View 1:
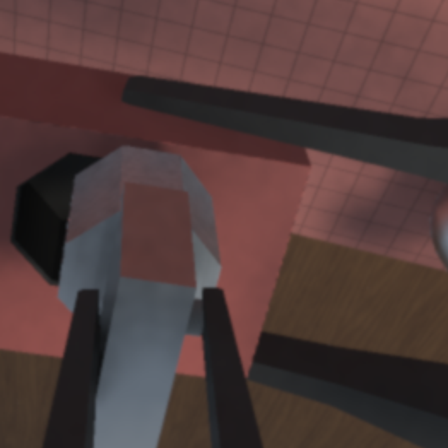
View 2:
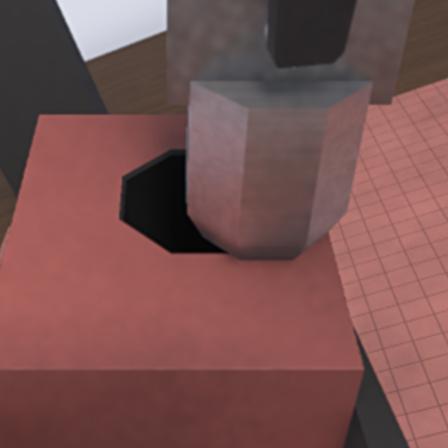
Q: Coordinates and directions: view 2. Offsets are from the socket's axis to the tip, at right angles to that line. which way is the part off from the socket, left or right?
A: right

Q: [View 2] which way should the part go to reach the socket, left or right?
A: left

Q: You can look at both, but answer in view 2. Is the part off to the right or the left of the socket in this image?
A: The right

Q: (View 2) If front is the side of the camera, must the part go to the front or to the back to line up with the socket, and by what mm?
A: To the back, 5.6 mm.
